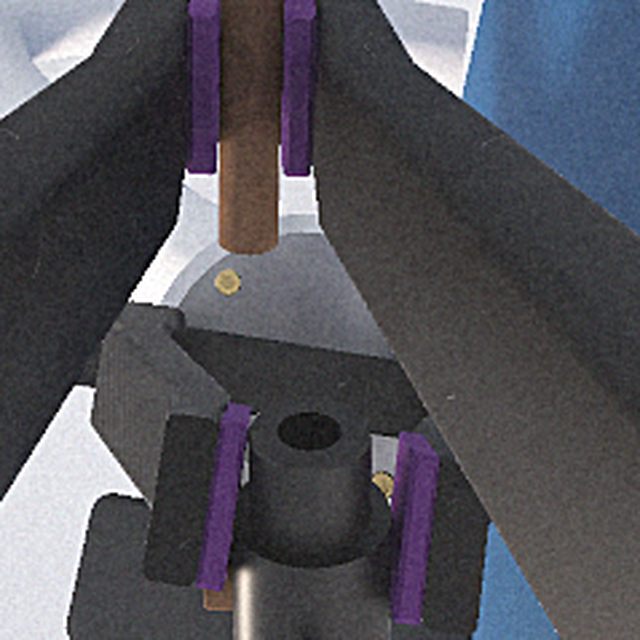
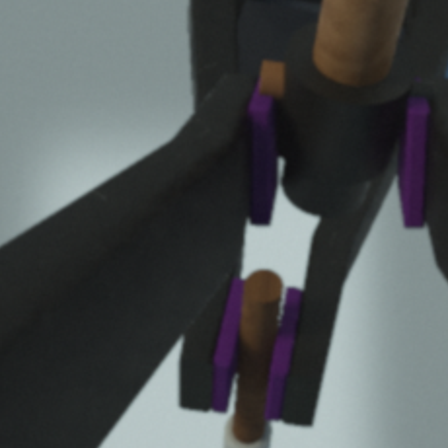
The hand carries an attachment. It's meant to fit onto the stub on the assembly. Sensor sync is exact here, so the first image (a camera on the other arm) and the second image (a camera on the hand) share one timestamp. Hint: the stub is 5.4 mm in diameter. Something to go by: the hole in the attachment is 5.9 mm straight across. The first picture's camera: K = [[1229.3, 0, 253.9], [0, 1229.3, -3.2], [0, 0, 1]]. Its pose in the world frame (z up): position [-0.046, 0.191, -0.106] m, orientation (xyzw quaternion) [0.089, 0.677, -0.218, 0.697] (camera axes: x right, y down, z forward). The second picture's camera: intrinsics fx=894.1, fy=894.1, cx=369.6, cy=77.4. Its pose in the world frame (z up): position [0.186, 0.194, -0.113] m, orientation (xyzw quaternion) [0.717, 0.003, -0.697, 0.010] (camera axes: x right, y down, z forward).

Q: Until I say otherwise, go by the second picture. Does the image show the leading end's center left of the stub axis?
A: No
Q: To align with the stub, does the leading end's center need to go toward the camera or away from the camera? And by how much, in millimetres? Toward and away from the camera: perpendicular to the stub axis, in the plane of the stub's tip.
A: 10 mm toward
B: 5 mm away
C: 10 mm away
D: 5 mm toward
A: D
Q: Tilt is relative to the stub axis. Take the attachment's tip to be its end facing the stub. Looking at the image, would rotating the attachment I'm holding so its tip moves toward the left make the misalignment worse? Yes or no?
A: Yes
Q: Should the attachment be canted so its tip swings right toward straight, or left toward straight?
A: Right
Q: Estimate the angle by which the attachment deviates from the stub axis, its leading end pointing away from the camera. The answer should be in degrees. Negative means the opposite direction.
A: -1
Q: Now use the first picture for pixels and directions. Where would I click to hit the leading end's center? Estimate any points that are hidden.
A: (309, 431)
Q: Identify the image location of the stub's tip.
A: (248, 240)
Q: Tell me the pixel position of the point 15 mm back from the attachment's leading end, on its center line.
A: (311, 572)
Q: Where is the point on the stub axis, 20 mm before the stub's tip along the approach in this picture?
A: (244, 432)
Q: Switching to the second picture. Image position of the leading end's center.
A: (323, 185)
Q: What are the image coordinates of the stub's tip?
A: (263, 285)
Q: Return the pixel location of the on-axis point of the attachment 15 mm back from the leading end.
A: (342, 101)
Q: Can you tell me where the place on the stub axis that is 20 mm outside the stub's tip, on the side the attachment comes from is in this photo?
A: (274, 189)
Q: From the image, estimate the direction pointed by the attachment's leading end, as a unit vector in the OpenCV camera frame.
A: [-0.18, 0.74, 0.65]
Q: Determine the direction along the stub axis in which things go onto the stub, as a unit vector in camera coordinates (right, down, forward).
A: [-0.14, 0.74, 0.66]
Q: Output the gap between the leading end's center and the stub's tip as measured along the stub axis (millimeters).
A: 16
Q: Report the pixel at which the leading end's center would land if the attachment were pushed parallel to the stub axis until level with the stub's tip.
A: (311, 261)
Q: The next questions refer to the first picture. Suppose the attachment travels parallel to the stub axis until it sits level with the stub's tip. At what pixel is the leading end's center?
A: (314, 269)
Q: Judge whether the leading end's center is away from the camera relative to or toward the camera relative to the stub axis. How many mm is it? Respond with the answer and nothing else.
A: 5 mm toward
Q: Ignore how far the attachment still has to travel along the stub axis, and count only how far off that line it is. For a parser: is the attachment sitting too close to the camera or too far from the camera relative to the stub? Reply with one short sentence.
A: It is too close to the camera.
